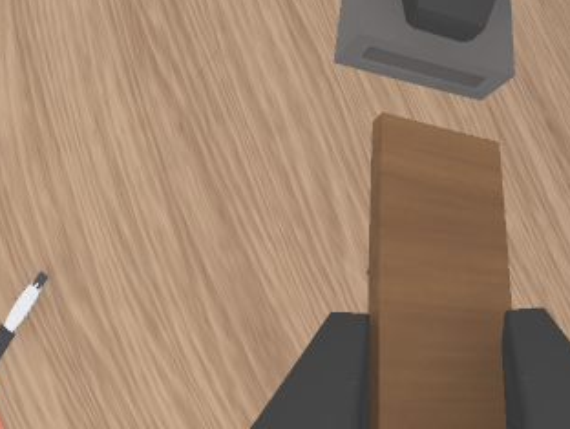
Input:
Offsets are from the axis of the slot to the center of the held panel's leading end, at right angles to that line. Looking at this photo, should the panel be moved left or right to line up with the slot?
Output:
It should be moved left.

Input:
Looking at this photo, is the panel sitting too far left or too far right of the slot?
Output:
It's sitting too far right.

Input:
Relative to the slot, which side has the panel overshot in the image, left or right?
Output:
Right

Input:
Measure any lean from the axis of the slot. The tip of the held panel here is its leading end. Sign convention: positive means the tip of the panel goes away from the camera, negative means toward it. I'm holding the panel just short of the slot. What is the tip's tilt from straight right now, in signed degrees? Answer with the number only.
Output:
4.8

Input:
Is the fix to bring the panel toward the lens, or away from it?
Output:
Away from the lens, 4 mm.

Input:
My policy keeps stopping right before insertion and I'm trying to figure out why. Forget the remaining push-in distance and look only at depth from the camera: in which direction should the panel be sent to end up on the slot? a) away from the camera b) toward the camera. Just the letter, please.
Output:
a

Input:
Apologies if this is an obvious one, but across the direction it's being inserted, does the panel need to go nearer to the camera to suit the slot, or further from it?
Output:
further

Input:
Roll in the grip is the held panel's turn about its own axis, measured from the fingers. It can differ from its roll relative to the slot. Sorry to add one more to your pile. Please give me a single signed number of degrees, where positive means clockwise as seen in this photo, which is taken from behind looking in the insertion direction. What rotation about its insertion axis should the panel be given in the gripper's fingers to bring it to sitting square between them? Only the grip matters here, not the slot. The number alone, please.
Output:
-31.1

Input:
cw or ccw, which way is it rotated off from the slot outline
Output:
cw

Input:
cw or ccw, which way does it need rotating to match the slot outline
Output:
ccw

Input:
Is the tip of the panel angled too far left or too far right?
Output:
Too far left
